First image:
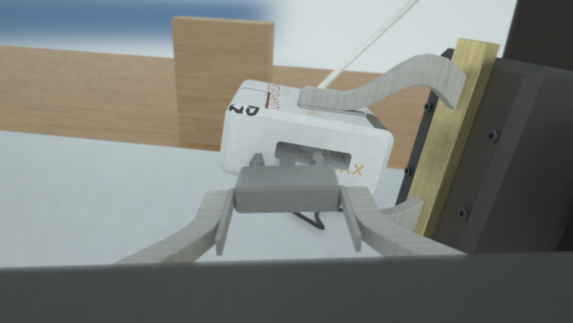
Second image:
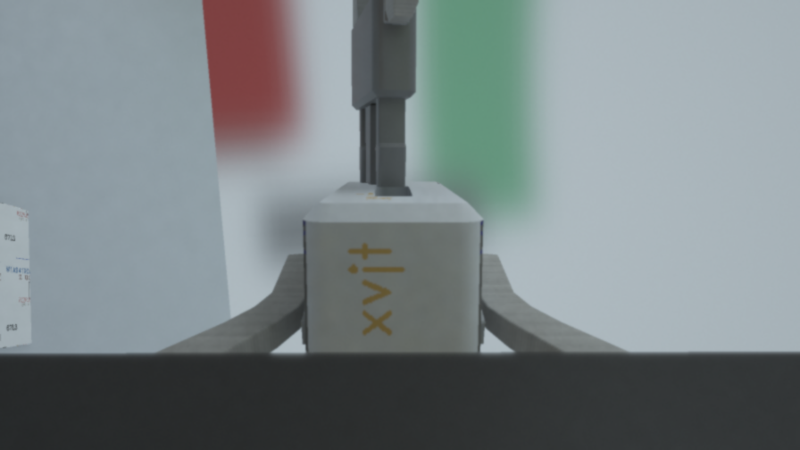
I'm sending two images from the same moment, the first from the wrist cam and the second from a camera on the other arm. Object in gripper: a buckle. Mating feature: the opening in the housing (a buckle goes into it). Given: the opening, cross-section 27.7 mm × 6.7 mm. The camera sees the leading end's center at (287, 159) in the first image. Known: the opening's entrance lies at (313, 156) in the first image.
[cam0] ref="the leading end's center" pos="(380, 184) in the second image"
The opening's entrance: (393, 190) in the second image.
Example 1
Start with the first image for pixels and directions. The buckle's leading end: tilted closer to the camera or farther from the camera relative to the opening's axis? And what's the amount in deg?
farther, 0.4°

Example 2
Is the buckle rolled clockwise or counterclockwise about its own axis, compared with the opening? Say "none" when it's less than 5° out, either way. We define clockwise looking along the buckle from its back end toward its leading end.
counterclockwise

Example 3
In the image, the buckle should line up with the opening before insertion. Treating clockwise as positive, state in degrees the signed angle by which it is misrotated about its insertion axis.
-12.1°
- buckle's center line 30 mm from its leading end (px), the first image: (287, 194)
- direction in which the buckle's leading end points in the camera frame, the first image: [0.01, -0.34, 0.94]
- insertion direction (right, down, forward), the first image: [-0.01, -0.34, 0.94]
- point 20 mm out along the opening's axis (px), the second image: (393, 83)
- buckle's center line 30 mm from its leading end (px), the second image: (380, 35)
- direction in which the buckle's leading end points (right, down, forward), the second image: [0.00, 0.99, 0.11]
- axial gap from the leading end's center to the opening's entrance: 0.7 mm
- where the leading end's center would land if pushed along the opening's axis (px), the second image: (380, 187)
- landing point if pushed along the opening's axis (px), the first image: (287, 158)
